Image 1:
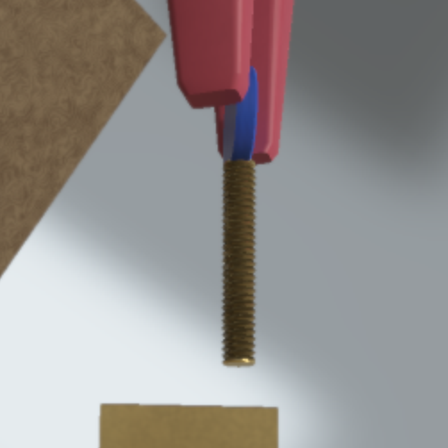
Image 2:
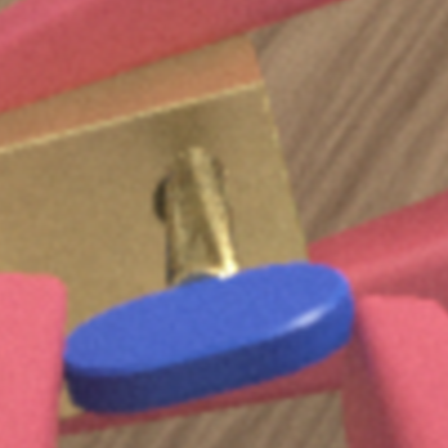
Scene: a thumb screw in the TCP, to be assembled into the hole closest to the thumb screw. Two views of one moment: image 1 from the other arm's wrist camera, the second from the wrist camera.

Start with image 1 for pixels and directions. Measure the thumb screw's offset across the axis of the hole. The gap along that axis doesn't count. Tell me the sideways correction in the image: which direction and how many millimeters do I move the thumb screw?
Left, 2.9 mm
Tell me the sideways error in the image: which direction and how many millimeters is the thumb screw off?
Right, 2.9 mm
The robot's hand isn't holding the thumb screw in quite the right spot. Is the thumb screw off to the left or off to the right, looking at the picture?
It's off to the right.
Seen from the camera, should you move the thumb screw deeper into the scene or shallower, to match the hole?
Deeper
